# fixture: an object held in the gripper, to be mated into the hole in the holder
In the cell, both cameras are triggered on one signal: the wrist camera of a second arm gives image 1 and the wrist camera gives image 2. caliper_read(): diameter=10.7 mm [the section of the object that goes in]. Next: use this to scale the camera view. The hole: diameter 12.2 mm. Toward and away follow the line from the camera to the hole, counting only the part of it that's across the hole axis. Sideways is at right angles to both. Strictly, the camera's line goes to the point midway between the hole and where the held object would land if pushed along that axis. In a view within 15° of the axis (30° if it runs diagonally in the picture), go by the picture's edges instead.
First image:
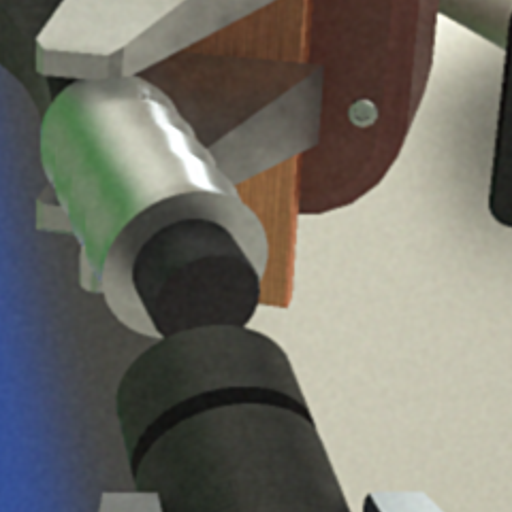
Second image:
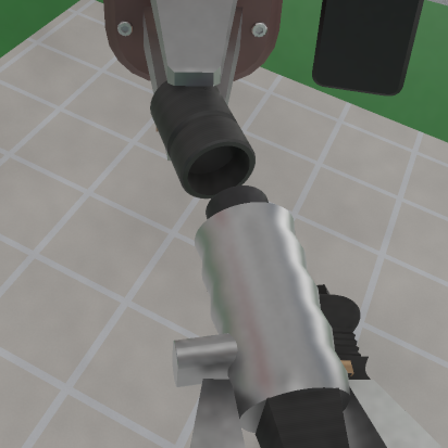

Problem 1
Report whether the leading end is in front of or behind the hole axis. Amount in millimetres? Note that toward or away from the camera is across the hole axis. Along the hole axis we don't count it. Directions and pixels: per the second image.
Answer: In front, 4 mm
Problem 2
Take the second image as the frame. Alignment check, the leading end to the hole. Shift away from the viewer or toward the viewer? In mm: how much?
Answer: Away, 4 mm
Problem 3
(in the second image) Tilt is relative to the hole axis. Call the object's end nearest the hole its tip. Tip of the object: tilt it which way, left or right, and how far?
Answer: 9° to the left
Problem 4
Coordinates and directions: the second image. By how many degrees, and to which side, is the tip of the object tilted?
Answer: 9° to the right
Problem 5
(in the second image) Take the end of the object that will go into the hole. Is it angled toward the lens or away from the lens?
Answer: Toward the lens
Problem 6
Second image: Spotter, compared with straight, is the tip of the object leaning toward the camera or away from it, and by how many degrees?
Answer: Toward the camera, 2°
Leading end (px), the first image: (207, 302)
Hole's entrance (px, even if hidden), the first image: (203, 388)
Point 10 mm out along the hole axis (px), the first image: (178, 309)
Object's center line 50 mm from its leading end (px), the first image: (75, 83)
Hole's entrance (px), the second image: (219, 171)
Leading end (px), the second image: (235, 205)
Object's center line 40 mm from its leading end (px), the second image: (303, 441)
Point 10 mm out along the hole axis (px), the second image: (237, 208)
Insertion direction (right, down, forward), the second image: [-0.27, -0.67, 0.69]
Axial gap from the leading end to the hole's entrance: 12 mm
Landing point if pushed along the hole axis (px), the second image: (213, 159)
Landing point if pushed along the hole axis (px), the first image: (240, 397)
